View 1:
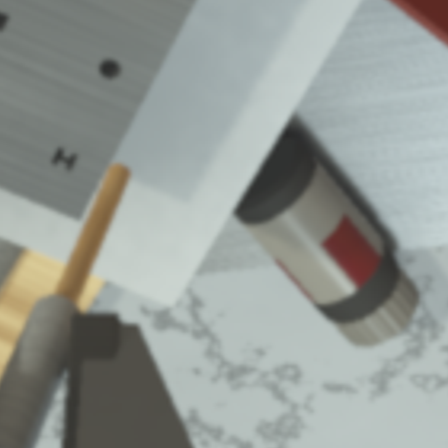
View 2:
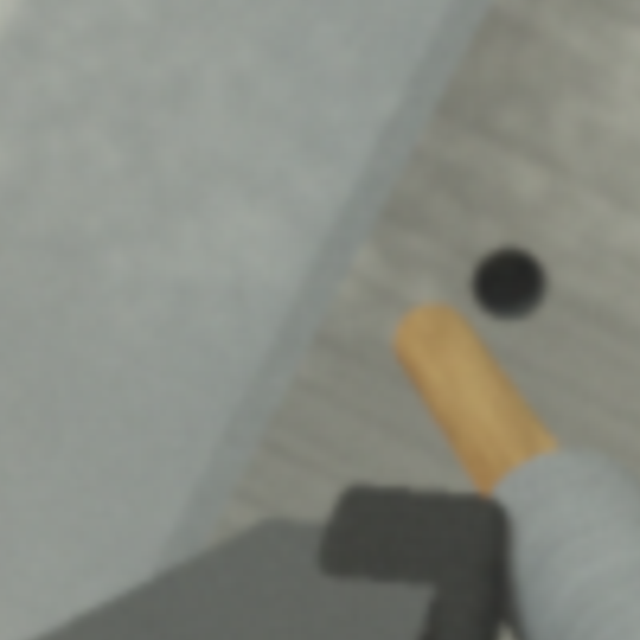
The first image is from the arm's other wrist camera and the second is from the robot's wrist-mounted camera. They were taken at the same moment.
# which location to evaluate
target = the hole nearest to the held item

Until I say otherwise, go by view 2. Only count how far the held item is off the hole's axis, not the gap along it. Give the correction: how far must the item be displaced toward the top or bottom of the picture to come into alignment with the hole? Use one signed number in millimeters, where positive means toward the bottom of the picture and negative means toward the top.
+2.8 mm

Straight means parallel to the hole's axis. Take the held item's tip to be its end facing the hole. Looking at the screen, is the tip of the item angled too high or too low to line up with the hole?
Too high

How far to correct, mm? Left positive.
-5.6 mm

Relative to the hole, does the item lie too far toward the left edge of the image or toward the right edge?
It lies too far toward the left edge.

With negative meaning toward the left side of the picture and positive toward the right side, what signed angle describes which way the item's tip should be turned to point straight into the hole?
+7°

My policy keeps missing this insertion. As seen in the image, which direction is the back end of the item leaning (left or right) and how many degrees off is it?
Right, 7 degrees
